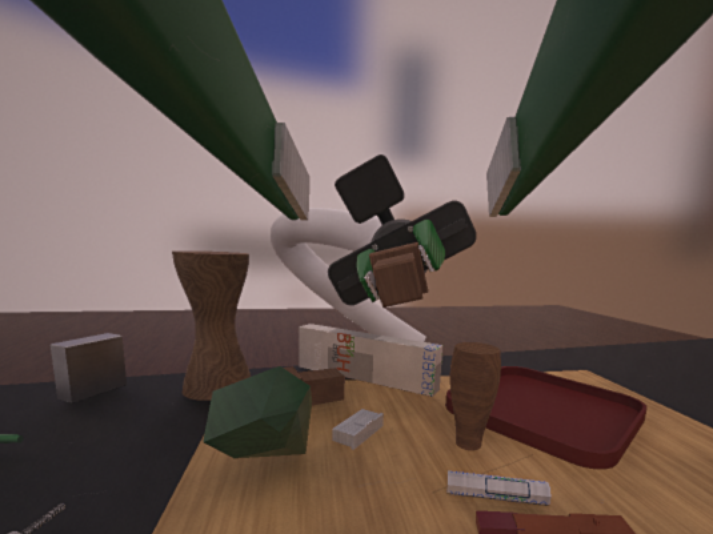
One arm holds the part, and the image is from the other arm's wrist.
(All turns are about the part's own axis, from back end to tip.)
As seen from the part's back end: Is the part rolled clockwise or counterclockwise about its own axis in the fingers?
Counterclockwise
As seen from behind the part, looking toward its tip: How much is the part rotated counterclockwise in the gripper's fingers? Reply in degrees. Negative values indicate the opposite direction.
14
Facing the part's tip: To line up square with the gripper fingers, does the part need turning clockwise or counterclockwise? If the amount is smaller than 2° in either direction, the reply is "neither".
Counterclockwise
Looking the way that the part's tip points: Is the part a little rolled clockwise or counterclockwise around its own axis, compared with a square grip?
Counterclockwise
